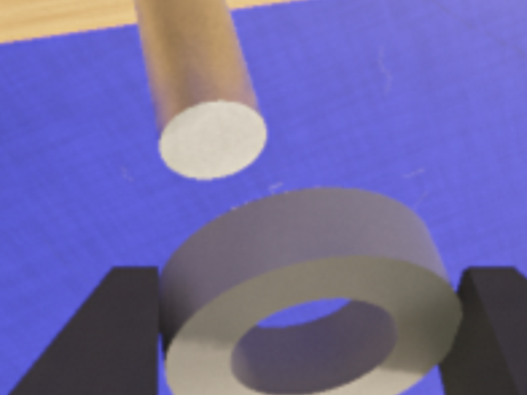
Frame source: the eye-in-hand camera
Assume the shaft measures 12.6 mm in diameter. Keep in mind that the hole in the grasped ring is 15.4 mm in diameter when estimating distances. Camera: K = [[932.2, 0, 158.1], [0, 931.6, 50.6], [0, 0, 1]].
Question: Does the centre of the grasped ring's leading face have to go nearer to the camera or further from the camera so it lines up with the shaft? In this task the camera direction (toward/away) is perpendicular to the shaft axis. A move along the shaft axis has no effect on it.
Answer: Further
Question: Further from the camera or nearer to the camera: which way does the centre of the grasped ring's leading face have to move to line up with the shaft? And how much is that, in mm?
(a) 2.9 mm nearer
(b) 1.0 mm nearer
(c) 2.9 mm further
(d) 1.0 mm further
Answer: c
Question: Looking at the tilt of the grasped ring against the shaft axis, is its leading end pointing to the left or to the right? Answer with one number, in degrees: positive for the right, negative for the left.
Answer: 0
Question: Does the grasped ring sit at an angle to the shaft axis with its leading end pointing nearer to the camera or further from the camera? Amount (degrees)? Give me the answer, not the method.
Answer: 1 deg nearer
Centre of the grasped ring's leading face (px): (293,279)
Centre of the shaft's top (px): (213,141)
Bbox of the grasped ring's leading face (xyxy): [154, 184, 431, 358]
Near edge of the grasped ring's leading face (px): (272,191)
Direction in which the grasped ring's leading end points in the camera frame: [-0.13, -0.64, 0.76]
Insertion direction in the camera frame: [-0.13, -0.63, 0.77]
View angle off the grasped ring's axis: 56 deg
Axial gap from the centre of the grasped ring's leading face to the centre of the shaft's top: 23.2 mm
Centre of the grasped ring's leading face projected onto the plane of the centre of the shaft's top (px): (245,114)
